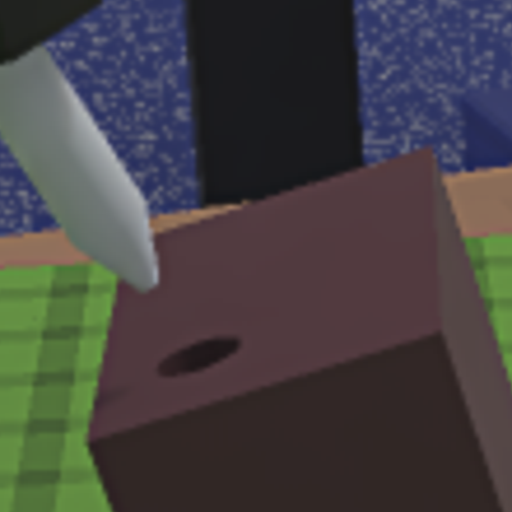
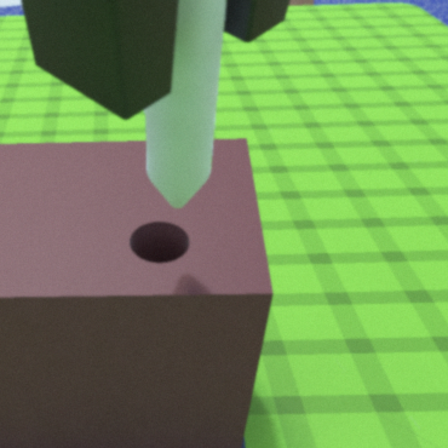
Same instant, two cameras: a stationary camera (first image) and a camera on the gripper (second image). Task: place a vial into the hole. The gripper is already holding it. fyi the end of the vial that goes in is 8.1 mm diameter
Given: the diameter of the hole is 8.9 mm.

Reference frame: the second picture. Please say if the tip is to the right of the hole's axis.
yes

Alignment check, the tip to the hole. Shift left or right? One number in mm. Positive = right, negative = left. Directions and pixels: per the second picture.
-2

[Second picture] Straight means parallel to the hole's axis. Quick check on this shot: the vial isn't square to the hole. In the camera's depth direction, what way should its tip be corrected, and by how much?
Toward the camera, 13°

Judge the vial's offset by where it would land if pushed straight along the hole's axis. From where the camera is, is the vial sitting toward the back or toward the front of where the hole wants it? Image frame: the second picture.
front
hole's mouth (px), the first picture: (198, 356)
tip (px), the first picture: (150, 286)
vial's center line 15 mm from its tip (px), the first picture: (66, 157)
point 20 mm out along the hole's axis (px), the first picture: (130, 169)
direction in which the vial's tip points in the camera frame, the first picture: [0.54, 0.81, 0.25]
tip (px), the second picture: (177, 202)
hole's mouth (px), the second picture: (159, 241)
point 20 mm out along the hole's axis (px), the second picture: (163, 125)
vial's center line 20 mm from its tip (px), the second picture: (180, 94)
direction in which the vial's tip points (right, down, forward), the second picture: [0.08, 0.43, 0.90]
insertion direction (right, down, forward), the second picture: [0.04, 0.62, 0.78]
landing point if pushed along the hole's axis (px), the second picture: (175, 249)
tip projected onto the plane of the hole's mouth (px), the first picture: (180, 369)

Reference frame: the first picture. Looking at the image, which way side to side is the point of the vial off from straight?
Right

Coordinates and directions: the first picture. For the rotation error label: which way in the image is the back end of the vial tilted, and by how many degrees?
Left, 13°
